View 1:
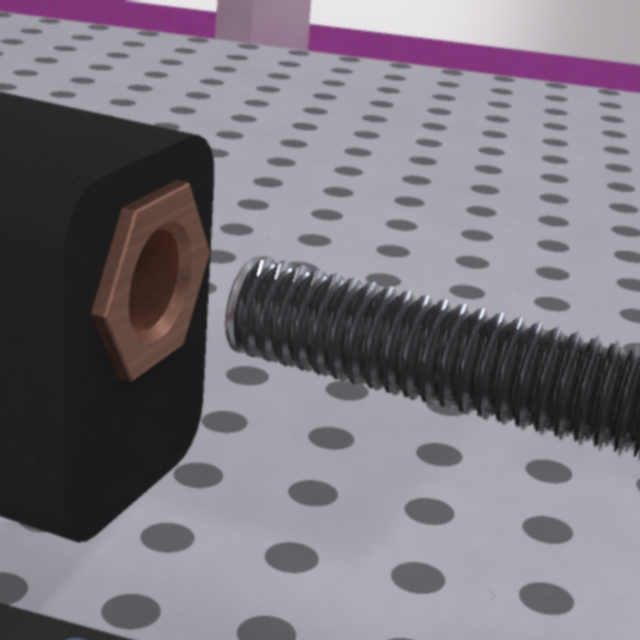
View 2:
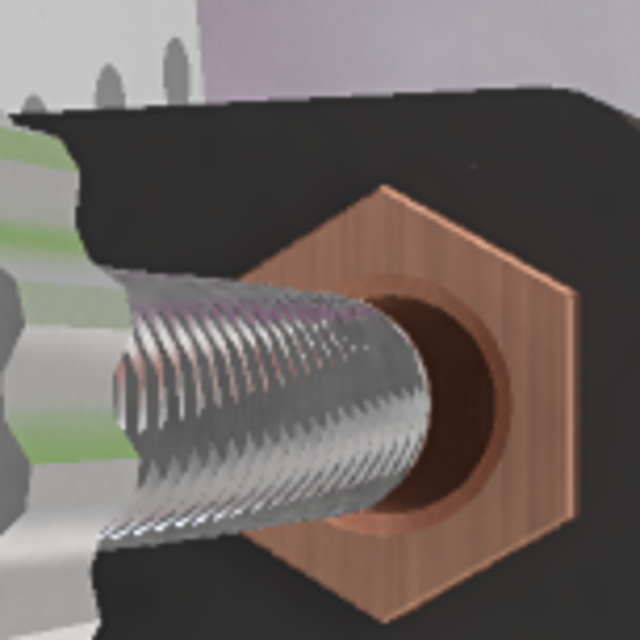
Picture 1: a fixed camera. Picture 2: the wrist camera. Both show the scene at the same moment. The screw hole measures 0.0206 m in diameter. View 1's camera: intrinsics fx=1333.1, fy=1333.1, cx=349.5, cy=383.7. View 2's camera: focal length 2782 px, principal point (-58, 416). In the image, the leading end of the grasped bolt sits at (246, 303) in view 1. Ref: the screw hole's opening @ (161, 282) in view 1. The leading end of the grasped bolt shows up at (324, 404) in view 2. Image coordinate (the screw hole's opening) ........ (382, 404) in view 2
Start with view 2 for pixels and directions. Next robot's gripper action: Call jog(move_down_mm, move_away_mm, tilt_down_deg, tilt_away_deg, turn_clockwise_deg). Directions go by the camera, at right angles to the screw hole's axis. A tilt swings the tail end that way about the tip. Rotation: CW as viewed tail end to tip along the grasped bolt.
jog(0.0, 0.3, 0, 0, 0)
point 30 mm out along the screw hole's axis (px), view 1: (299, 318)
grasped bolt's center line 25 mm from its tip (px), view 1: (366, 334)
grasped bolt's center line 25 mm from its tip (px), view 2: (230, 406)
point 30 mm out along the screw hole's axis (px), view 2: (281, 404)
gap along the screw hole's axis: 18.7 mm
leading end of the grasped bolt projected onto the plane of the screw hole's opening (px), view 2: (385, 404)
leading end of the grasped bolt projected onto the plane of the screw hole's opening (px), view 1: (161, 281)
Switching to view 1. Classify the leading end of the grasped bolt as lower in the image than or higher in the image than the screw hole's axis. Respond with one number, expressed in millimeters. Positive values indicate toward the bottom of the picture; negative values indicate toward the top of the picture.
-0.2
